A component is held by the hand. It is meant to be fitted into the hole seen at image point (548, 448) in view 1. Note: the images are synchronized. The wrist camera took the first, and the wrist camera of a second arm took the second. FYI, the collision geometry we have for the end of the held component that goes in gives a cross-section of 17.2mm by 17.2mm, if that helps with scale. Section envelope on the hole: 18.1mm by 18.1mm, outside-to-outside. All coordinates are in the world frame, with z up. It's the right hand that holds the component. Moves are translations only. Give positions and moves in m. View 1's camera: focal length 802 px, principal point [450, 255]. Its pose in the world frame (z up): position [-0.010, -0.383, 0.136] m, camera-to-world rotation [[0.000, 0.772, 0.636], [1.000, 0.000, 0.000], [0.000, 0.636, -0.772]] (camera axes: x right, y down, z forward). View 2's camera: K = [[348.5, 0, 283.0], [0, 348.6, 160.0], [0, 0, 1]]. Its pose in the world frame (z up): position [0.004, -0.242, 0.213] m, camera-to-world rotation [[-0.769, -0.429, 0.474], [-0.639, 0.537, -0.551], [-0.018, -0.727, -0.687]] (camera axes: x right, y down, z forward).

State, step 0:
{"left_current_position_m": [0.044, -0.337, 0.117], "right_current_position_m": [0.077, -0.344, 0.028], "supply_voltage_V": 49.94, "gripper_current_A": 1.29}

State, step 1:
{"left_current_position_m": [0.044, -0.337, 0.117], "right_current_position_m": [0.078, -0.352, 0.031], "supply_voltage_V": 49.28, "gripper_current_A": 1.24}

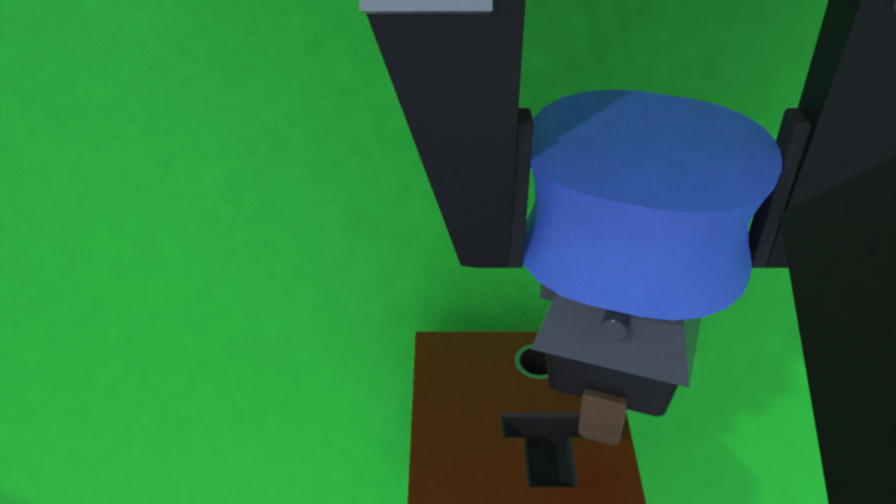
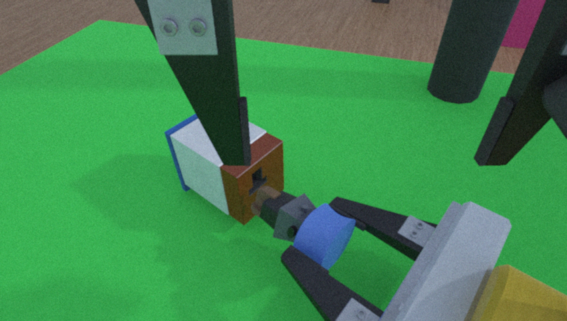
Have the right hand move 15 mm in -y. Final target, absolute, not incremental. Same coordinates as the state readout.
[0.078, -0.367, 0.031]

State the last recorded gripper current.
1.24 A

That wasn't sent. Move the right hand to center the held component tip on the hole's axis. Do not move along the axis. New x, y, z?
[0.078, -0.363, 0.031]
